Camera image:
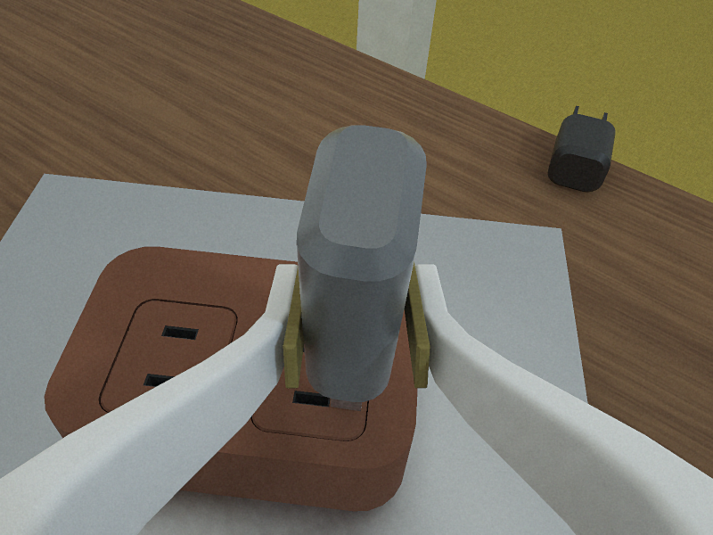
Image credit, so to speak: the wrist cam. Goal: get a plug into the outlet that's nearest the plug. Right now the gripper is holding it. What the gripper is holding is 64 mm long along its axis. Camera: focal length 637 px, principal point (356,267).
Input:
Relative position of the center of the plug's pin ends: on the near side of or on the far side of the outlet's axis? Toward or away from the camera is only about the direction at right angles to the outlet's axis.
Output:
near side
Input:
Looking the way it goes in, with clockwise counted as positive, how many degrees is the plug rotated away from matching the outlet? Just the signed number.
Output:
+2
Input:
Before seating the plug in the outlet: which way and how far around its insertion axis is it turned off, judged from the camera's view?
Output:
clockwise 2°
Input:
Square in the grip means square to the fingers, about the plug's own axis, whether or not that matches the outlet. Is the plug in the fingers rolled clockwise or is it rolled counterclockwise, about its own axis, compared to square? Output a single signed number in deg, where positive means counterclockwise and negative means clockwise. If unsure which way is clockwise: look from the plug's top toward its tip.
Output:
-8
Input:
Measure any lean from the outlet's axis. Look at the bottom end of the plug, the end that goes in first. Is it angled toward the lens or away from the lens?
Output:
away
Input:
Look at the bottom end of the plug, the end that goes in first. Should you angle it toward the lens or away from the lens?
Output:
toward
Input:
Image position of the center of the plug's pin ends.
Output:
(350,378)
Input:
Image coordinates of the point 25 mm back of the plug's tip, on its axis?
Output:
(354,323)
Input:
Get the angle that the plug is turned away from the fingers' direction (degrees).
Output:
59 degrees
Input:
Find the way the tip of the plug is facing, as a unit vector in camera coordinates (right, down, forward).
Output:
[-0.04, 0.54, 0.84]
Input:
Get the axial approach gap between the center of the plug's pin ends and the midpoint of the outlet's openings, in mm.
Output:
2 mm
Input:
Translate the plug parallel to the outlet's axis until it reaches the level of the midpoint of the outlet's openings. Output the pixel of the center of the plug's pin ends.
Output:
(350,382)
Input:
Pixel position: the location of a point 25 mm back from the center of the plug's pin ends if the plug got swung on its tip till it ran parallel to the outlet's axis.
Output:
(356,307)
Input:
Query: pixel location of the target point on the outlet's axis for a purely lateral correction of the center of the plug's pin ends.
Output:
(316,368)
